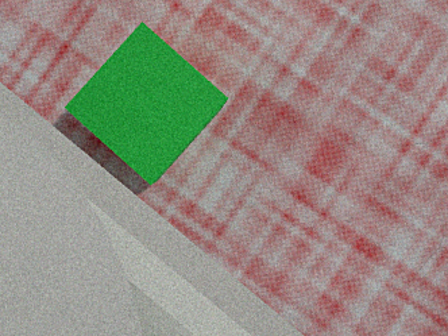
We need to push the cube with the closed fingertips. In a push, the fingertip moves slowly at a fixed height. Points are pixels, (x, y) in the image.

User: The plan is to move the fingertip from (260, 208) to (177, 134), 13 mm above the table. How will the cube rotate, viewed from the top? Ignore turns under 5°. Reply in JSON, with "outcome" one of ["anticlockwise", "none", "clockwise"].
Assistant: {"outcome": "none"}
